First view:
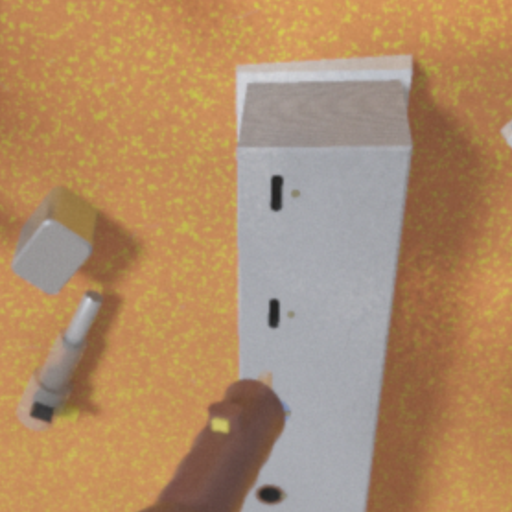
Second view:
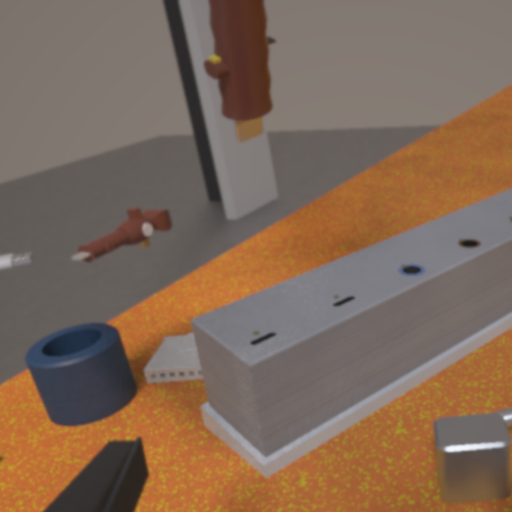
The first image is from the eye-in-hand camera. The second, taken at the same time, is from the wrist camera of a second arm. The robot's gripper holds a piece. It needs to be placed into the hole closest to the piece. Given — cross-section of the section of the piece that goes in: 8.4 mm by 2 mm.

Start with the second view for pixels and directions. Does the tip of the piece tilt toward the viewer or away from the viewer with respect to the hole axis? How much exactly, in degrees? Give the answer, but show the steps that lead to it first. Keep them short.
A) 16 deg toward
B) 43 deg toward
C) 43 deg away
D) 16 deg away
If it were straight, the piece would be seen about 76° from end-on
It's seen about 60° from end-on
Its tail end leans 76 - 60 = 16° toward the viewer, so its tip points away from the viewer
So: D
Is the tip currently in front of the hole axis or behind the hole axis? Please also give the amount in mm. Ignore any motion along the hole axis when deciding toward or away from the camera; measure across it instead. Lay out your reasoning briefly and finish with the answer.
The second view: tip at [250, 136], hole at [263, 338]
The first view: tip at [267, 388], hole at [276, 193]
Let g be the gap along the axis, d the offset away from the second view's camera, and s the offset to the right in the second view
s ≈ 4.6 mm
In the second view it looks 54.2 mm out along the axis: 0.85 g + 0.53 d - 0.01 s = 54.2
In the first view it looks 0.9 mm across the axis (right is positive): 0.89 d - 0.45 s = 0.9
Solving: g = 61.7 mm, d = 3.3 mm
So: 3.3 mm behind
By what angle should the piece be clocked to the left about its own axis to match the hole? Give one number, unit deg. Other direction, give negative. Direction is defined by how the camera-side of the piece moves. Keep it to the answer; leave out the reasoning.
+3
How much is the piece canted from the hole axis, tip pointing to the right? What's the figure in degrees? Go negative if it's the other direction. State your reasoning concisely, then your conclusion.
Tip at [250, 136]
30 mm back along its center line: [238, 20]
If it were straight, that would be at [233, 12]
The difference has a component of 4.0 px to the right
At about 4.25 px/mm, that's 4.0 / 4.25 = 0.9 mm
Its tail end leans asin(0.9 / 30) = 2° that way, so its tip points to the left
So: -2
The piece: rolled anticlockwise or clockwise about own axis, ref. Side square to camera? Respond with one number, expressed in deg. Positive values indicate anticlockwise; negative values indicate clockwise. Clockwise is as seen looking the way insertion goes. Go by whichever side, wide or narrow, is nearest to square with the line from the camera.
+34
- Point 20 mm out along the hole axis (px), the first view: [273, 239]
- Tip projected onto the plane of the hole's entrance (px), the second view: [277, 331]
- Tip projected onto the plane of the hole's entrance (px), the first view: [278, 215]
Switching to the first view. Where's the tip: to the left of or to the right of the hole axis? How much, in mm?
0.9 mm right
